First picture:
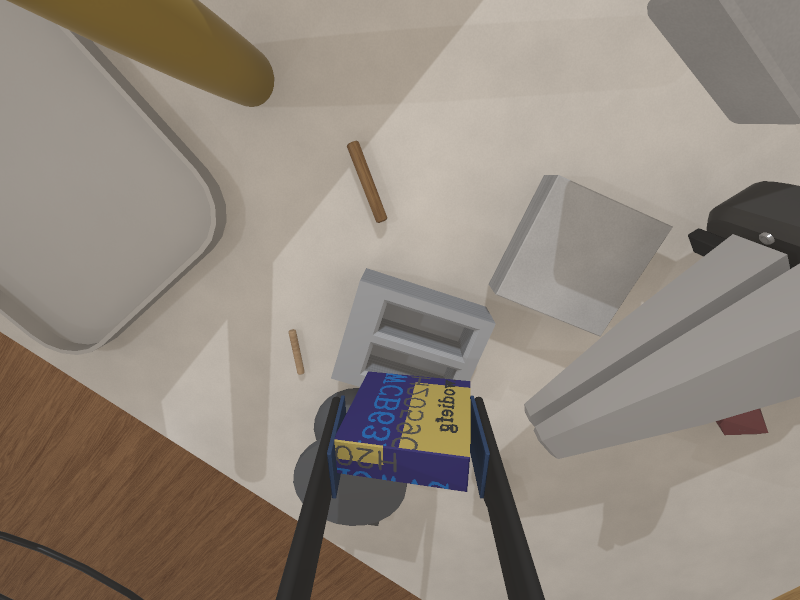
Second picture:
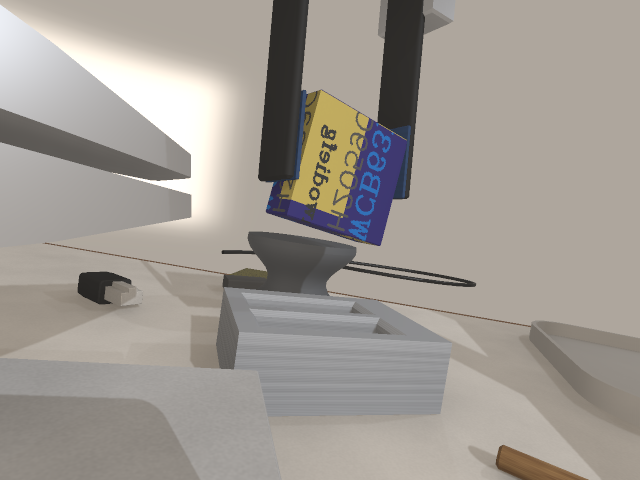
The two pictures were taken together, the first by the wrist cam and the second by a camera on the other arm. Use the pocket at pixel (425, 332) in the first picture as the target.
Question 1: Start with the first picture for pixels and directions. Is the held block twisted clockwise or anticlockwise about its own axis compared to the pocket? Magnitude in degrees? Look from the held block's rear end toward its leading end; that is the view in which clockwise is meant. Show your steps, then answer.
Across its leading end, its midline runs from x=369, y=384 to x=468, y=395
Matched to the pocket, that would run from x=371, y=372 to x=464, y=407
So it's rolled about 18° anticlockwise
So: 18 deg anticlockwise
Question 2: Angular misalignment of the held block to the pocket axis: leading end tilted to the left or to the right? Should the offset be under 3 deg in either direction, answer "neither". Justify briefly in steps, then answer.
Leading end at x=418, y=389
30 mm back along its center line: x=406, y=436
If it were straight, that would be at x=419, y=436
The difference has a component of 12.5 px to the left
At about 2.7 px/mm, that's 12.5 / 2.7 = 4.6 mm
Its rear end leans asin(4.6 / 30) = 9° that way, so its leading end points to the right
So: right
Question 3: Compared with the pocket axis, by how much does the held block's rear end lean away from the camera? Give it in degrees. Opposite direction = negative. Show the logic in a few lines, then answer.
If it were straight, the held block would be seen about 34° from end-on
It's seen about 35° from end-on
Its rear end leans 35 - 34 = 1° further from the camera, so its leading end points nearer to the camera
So: 1
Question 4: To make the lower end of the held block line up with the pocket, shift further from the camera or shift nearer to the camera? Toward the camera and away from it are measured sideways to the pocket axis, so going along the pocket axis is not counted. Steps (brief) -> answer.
The first picture: leading end at x=418, y=389, pocket at x=425, y=332
The second picture: leading end at x=325, y=230, pocket at x=326, y=321
Let g be the gap along the axis, d the offset away from the first picture's camera, and s the offset to the right in the first picture
s ≈ -5.2 mm
In the first picture it looks 25.3 mm out along the axis: 0.42 g + 0.91 d + 0.03 s = 25.3
In the second picture it looks 33.3 mm out along the axis: 0.97 g + 0.19 d - 0.17 s = 33.3
Solving: g = 30.7 mm, d = 13.8 mm
So: nearer
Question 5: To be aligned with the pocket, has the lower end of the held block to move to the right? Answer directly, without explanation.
yes
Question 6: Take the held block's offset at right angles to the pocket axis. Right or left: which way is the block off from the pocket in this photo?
It's off to the left.
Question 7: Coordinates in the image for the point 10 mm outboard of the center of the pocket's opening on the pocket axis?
x=426, y=341
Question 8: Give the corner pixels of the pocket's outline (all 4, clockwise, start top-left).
x=387, y=304, x=474, y=332, x=462, y=359, x=377, y=332
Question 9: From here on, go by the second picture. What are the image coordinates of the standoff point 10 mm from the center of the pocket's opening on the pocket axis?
x=331, y=293
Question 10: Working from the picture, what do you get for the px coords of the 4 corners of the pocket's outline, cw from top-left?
x=255, y=310, x=377, y=318, x=398, y=333, x=263, y=325
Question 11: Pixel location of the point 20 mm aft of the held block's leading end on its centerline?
x=339, y=179
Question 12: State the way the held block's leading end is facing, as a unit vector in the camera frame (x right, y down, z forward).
[-0.26, 0.96, -0.05]
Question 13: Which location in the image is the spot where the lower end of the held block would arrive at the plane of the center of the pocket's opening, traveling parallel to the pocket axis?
x=313, y=310
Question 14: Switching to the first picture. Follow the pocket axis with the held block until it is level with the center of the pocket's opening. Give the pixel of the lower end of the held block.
x=417, y=356
